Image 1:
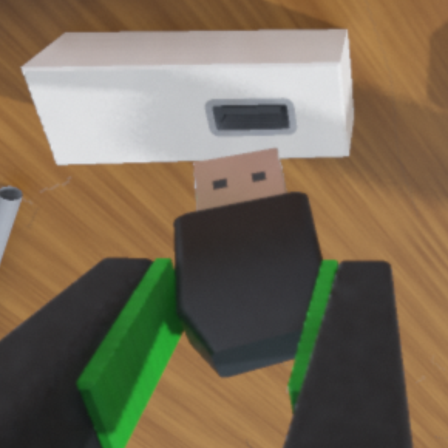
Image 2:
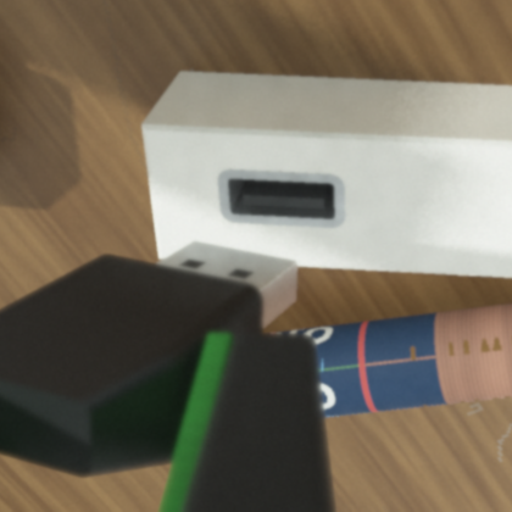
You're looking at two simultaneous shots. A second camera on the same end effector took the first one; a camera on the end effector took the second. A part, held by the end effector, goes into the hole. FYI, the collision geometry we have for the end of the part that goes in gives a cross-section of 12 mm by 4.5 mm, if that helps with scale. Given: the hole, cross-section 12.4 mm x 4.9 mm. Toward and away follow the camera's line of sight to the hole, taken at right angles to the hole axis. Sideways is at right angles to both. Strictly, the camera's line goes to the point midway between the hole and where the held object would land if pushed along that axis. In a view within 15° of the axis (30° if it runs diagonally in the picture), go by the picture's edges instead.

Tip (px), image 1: [238, 164]
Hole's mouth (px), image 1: [251, 117]
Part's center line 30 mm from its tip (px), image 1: [262, 337]
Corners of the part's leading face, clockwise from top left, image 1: [192, 161], [277, 145], [281, 166], [199, 182]
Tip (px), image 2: [244, 269]
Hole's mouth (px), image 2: [281, 198]
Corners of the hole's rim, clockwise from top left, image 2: [227, 177], [334, 183], [335, 219], [230, 214]
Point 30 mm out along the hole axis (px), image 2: [215, 371]
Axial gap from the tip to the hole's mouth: 14.6 mm
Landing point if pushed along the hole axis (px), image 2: [273, 197]
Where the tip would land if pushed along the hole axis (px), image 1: [257, 117]
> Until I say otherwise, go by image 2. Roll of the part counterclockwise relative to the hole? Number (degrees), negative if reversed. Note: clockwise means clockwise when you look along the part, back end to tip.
-0.3
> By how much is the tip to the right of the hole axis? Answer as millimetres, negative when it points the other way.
-0.9
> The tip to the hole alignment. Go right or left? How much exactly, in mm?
Right, 0.9 mm
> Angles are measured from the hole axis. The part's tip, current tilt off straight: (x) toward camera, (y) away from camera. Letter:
y
